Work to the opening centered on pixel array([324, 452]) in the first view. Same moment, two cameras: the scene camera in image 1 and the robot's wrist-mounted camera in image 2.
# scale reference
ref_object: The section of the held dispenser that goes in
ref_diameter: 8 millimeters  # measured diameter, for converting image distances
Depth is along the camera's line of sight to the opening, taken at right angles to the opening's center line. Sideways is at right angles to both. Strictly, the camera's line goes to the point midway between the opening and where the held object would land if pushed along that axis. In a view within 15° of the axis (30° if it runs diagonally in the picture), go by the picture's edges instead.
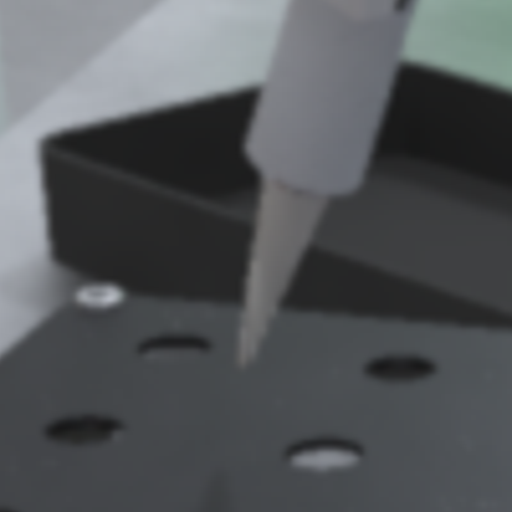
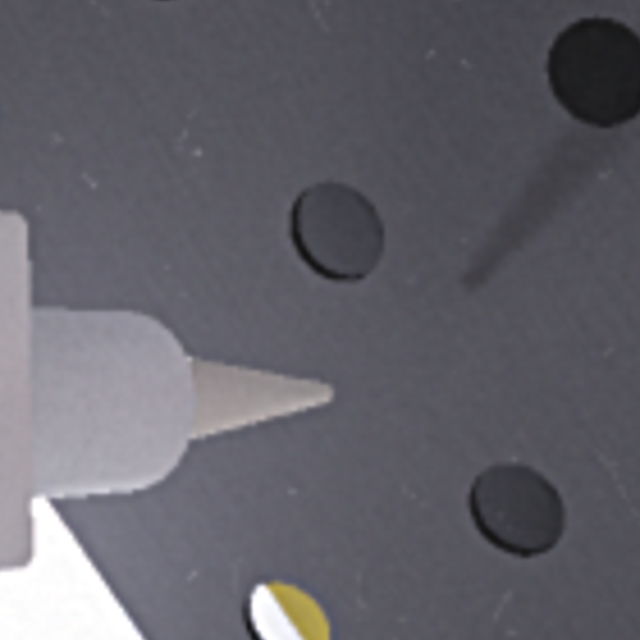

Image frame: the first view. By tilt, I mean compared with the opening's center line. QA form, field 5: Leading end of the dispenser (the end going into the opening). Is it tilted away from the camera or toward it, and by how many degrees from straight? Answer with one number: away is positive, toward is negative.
14°

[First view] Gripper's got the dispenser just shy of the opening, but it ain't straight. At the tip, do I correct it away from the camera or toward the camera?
Toward

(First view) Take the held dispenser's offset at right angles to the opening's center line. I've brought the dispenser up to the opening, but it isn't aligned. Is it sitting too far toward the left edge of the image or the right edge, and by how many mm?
The left edge, 8.6 mm

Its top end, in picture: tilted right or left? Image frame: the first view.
right

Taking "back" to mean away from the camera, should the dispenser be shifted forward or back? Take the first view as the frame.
forward

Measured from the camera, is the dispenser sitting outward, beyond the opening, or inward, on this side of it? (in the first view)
Outward
